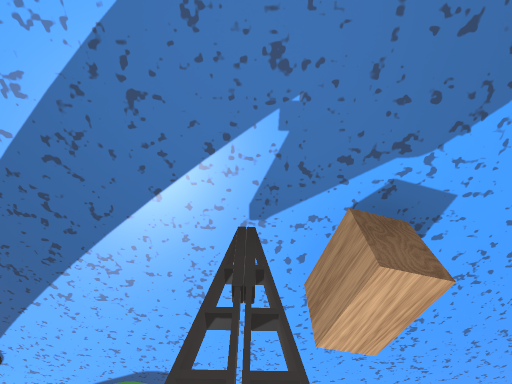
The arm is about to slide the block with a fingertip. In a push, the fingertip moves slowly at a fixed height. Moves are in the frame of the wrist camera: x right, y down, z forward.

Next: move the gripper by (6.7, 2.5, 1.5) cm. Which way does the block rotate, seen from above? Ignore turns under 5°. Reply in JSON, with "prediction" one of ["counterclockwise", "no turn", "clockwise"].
{"prediction": "no turn"}

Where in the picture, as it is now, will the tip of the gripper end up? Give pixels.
(346, 267)

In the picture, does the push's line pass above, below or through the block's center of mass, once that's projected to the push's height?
Through it
